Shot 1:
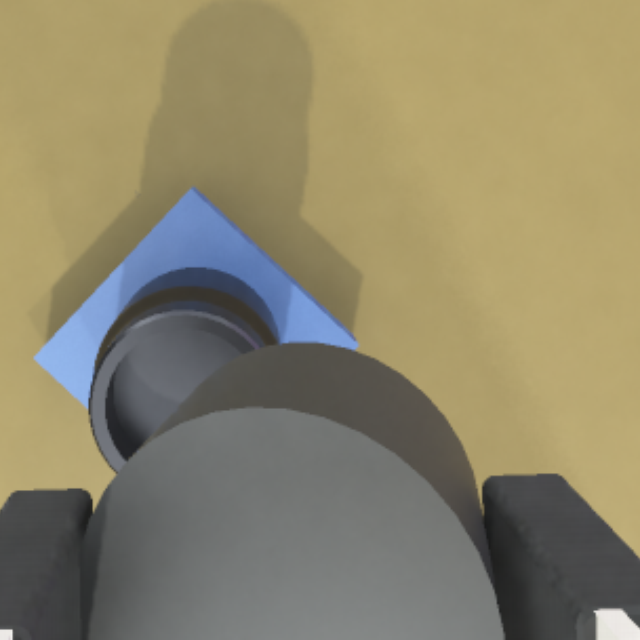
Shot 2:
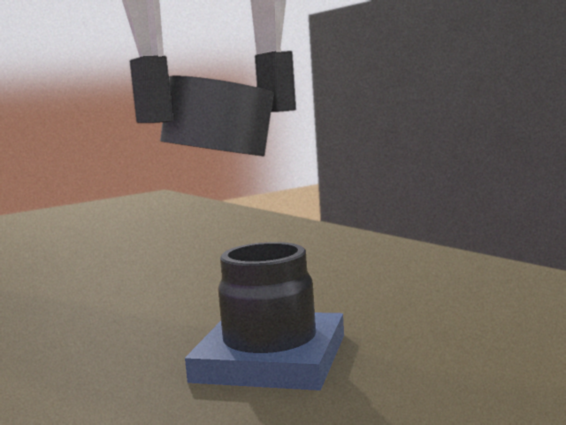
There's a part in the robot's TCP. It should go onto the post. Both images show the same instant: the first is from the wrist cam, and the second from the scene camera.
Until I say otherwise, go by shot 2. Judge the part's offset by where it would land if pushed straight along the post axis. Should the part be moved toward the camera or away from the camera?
away from the camera

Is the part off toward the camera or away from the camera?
toward the camera

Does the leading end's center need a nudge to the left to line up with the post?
No

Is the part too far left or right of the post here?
left

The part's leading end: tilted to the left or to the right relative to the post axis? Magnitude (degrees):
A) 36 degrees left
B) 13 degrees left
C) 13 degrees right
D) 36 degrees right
B

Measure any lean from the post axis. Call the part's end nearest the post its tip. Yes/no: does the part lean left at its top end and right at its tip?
no

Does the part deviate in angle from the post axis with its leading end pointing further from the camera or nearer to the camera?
Nearer

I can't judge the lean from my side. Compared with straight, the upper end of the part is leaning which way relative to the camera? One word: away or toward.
away
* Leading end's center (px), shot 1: (312, 504)
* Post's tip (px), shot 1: (183, 407)
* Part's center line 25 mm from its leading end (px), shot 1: (280, 611)
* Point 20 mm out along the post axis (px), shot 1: (175, 446)
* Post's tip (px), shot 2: (262, 252)
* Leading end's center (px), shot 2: (212, 149)
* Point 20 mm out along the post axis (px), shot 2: (259, 211)
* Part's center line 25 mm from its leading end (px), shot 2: (220, 92)
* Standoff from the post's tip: 51.8 mm
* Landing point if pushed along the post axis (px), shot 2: (223, 262)
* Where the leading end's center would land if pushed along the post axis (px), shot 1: (289, 384)

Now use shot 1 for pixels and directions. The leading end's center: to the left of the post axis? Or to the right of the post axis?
Right

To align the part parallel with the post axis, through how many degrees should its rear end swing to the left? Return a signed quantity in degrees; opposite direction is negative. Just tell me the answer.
-14

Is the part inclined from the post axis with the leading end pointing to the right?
Yes

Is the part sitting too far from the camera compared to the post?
No

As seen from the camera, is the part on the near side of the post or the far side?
near
